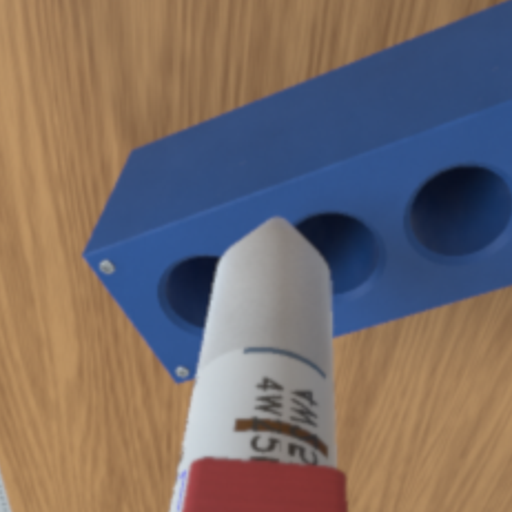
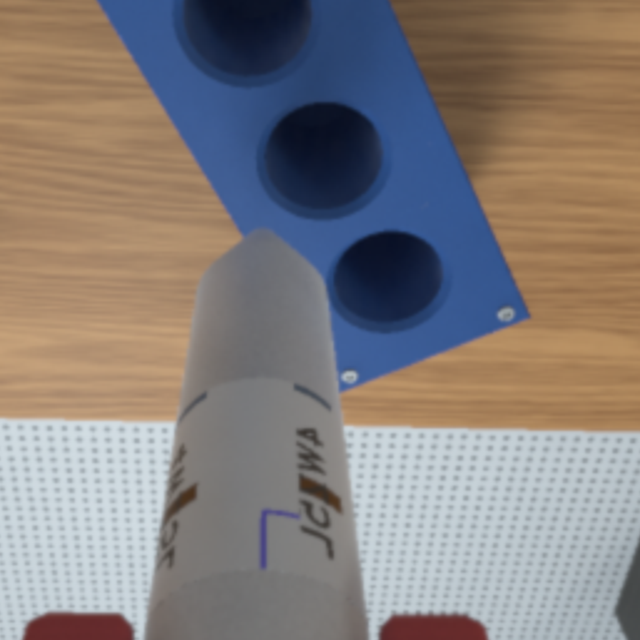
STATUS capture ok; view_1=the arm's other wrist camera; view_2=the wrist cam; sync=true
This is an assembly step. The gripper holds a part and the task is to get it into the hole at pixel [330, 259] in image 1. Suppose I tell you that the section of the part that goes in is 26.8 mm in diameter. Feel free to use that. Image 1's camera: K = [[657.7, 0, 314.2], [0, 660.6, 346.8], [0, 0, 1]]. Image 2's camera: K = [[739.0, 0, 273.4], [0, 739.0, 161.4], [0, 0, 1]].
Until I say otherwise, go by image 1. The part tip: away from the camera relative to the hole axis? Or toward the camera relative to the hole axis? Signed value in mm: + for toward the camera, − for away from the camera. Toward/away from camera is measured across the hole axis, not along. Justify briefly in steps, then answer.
Image 1: tip at (277, 228), hole at (330, 259)
Image 2: tip at (262, 240), hole at (324, 160)
Let g be the gap along the axis, d the offset away from image 1's camera, and s the offset to the right in image 1
s ≈ -14.6 mm
In image 1 it looks -8.5 mm out along the axis: 0.56 g + 0.83 d + 0.06 s = -8.5
In image 2 it looks -17.1 mm across the axis (right is positive): 1.0 d + 0.1 s = -17.1
Solving: g = 9.6 mm, d = -15.6 mm
Answer: 15.6
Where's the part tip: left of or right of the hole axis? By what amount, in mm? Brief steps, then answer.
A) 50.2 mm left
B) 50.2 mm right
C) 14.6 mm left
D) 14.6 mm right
Tip at (277, 228), hole at (330, 259)
Gap along the axis ≈ 9.6 mm
Pushed straight in, it lands at (279, 209)
Its miss has a component of 52.2 px left
Scale that way ≈ 3.58 px/mm
Offset = 52.2 / 3.58 = 14.6 mm
Answer: C
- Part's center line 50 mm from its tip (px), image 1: (267, 358)
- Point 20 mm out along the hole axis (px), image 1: (331, 302)
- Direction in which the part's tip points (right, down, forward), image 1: [0.00, -0.66, 0.75]
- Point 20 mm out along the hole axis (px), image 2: (330, 200)
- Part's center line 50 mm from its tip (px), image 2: (260, 392)
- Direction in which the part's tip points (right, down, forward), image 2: [-0.01, -0.42, 0.91]
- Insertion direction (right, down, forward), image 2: [-0.01, -0.42, 0.91]
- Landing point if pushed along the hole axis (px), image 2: (262, 219)
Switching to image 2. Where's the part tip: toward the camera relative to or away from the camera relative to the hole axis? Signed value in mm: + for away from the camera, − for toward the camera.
14.7
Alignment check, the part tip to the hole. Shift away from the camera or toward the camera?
Toward
